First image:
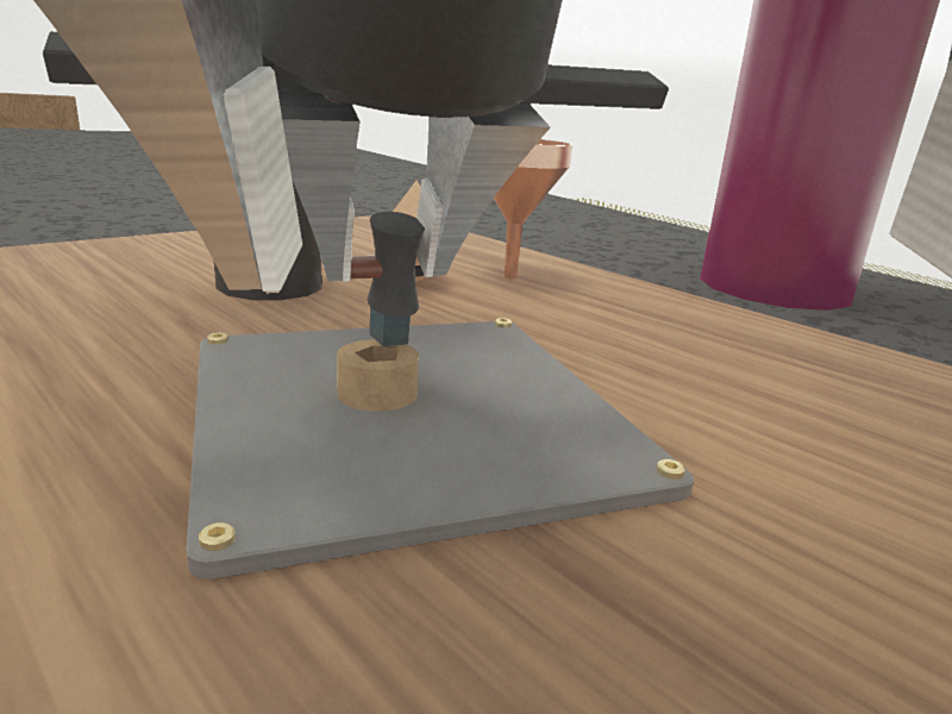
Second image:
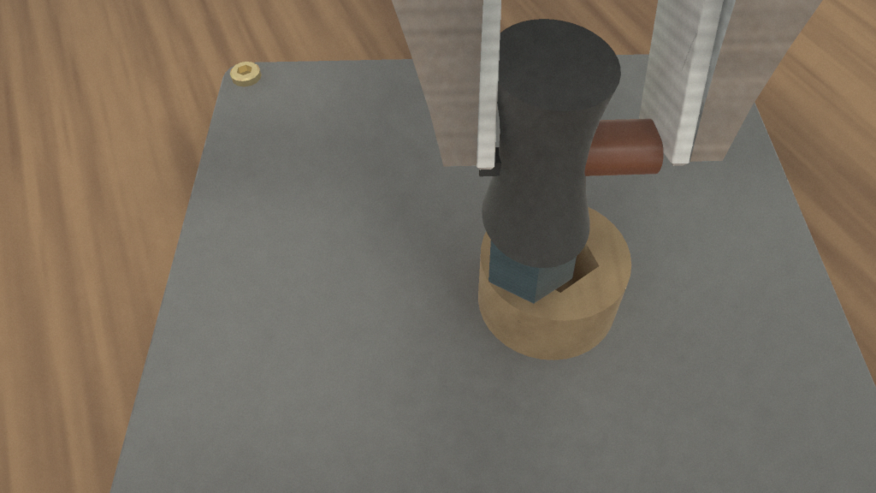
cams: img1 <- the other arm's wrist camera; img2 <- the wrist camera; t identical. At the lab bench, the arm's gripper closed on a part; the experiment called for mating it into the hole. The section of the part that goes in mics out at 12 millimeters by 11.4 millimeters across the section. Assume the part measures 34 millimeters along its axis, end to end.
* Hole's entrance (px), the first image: [378, 353]
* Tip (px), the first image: [391, 337]
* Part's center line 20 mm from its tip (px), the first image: [394, 273]
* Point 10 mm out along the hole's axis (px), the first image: [378, 320]
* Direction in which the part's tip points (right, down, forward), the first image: [-0.11, 0.86, 0.49]
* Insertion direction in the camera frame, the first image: [-0.07, 0.93, 0.37]
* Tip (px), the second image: [528, 271]
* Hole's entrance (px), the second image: [555, 255]
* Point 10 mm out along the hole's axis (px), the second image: [564, 214]
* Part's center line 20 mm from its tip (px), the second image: [541, 163]
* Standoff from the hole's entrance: 3 mm
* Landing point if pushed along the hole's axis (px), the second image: [526, 282]
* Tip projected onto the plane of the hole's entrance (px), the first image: [390, 346]
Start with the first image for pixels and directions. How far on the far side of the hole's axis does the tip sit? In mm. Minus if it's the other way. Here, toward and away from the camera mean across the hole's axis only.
6
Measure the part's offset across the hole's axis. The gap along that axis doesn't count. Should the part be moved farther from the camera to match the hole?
No
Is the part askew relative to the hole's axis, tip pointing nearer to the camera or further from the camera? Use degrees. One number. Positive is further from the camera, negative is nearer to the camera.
8
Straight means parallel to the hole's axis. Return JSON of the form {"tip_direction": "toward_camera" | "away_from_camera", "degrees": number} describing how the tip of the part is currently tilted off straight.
{"tip_direction": "away_from_camera", "degrees": 8}
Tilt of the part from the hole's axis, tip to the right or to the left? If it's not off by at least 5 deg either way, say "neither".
neither
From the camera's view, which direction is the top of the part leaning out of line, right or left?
Right
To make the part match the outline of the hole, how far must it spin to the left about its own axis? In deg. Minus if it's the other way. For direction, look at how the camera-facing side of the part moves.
1
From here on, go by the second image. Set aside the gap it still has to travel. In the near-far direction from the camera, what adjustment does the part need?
Move it farther from the camera.
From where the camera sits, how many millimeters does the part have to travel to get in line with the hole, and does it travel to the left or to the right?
3 mm, to the right
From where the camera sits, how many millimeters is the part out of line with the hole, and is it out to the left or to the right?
3 mm, to the left
